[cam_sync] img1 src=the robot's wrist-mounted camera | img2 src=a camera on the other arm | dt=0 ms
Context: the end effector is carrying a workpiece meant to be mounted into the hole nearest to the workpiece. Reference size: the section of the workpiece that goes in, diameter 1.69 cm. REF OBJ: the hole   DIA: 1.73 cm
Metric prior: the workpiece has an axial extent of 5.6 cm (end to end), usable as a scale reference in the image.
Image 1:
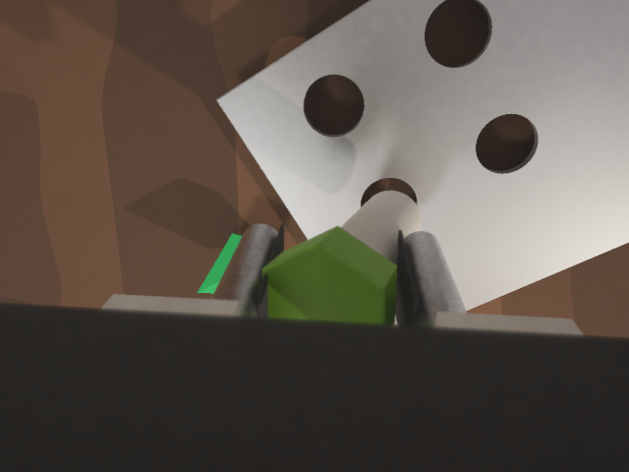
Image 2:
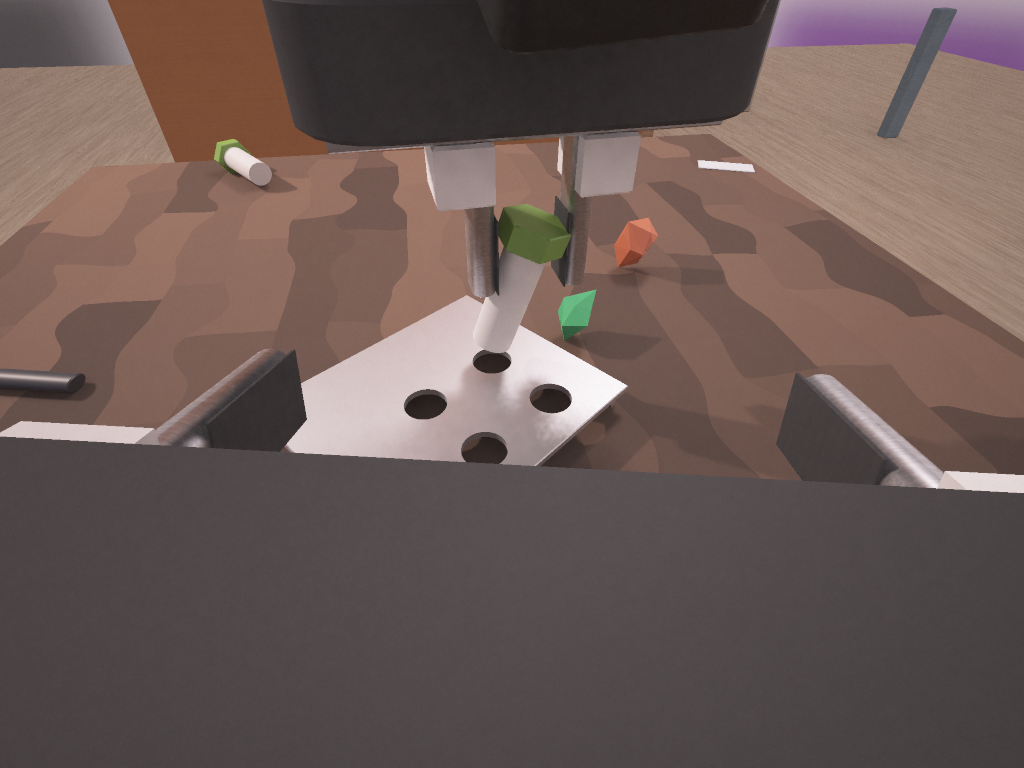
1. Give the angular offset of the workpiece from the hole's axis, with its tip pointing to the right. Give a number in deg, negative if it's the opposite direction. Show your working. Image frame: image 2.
Tip at (491, 339)
50 mm back along its center line: (531, 236)
If it were straight, that would be at (489, 230)
The difference has a component of 42.7 px to the right
At about 2.74 px/mm, that's 42.7 / 2.74 = 15.6 mm
Its tail end leans asin(15.6 / 50) = 18° that way, so its tip points to the left
Answer: -18

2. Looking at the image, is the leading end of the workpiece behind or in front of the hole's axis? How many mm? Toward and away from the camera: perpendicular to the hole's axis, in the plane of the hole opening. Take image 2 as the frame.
0.0 mm
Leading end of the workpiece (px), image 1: (391, 219)
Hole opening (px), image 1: (388, 204)
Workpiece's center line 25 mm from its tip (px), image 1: (367, 250)
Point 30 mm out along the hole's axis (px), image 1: (397, 248)
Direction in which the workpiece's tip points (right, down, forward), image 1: [0.36, -0.32, 0.88]
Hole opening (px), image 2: (492, 360)
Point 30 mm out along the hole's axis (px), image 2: (490, 303)
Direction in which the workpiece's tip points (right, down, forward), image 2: [-0.32, 0.72, 0.62]
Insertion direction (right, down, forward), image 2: [-0.01, 0.75, 0.66]
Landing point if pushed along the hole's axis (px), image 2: (492, 360)
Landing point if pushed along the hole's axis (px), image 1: (388, 204)
